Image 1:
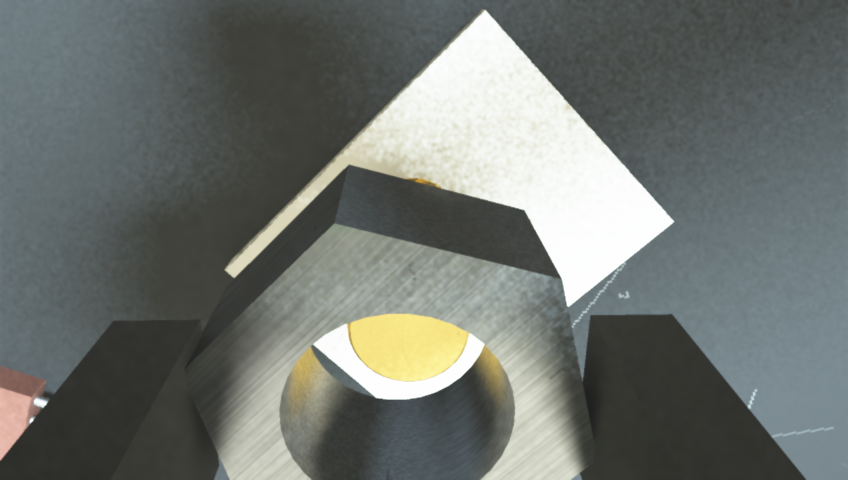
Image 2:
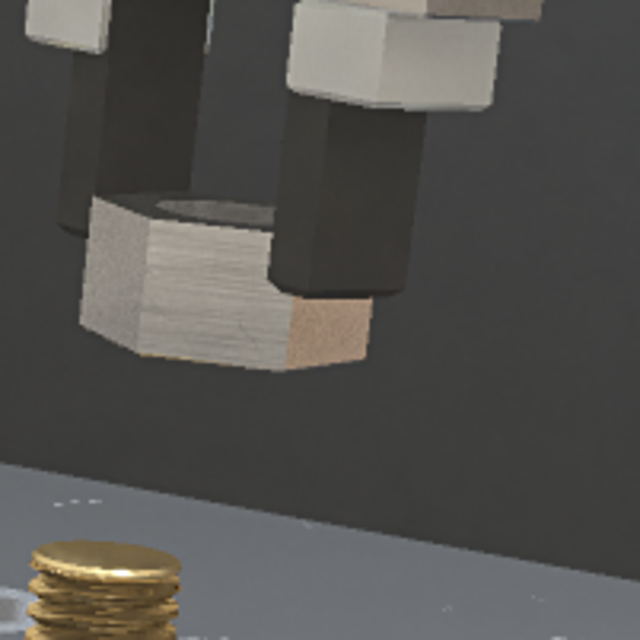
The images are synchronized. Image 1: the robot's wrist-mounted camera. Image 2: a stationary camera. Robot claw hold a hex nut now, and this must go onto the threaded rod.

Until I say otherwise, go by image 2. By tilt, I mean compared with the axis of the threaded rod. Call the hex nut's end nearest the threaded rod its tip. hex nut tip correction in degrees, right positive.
2

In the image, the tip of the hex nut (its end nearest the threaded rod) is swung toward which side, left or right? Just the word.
left

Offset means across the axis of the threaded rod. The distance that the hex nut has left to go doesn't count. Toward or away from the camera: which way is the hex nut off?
Away from the camera

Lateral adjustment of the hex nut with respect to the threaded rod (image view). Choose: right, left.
Left

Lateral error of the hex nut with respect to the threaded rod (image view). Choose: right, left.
Right

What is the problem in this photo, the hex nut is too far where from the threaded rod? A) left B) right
B

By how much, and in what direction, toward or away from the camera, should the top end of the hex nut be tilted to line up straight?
2° away from the camera
